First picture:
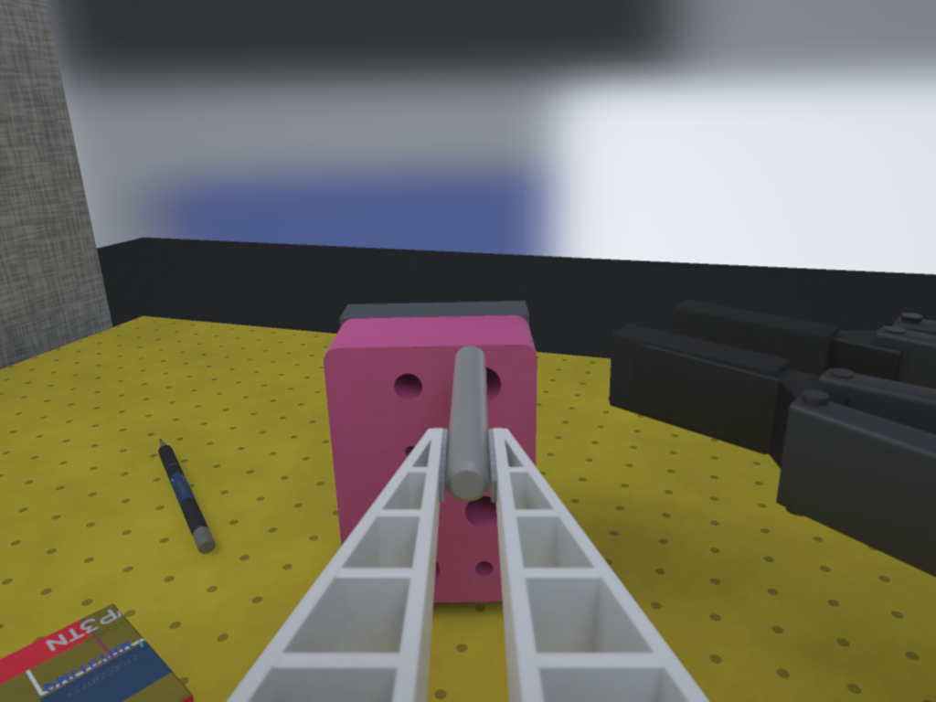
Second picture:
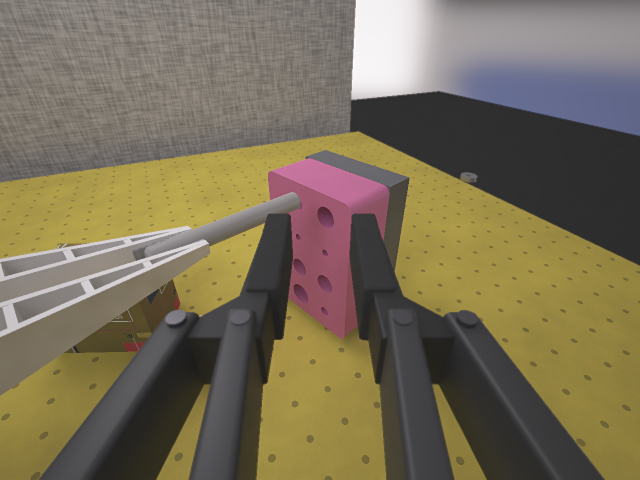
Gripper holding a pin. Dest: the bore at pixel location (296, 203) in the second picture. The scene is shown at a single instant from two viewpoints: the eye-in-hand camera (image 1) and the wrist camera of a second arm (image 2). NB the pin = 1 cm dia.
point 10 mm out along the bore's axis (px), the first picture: (405, 397)
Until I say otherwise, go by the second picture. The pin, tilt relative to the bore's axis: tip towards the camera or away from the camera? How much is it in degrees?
0 degrees
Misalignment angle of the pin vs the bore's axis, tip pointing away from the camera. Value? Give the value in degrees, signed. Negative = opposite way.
0
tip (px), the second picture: (296, 200)
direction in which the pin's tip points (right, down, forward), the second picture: [0.72, -0.38, 0.58]
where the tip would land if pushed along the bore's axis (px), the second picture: (321, 189)
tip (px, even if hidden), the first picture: (470, 358)
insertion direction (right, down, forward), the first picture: [0.00, -0.34, 0.94]
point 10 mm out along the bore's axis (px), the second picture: (284, 208)
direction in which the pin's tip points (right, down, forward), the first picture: [0.01, -0.33, 0.94]
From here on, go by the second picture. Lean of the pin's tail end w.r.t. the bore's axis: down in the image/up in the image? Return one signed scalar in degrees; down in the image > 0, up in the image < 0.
-1
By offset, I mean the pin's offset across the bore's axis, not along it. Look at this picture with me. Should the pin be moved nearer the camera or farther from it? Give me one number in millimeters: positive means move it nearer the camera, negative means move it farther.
-28.8 mm
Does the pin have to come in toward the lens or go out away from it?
out
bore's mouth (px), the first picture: (408, 386)
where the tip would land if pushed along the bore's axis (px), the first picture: (470, 339)
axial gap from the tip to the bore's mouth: 1.92 cm
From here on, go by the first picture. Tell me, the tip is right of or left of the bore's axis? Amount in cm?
right, 2.03 cm
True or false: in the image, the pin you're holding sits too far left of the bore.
False
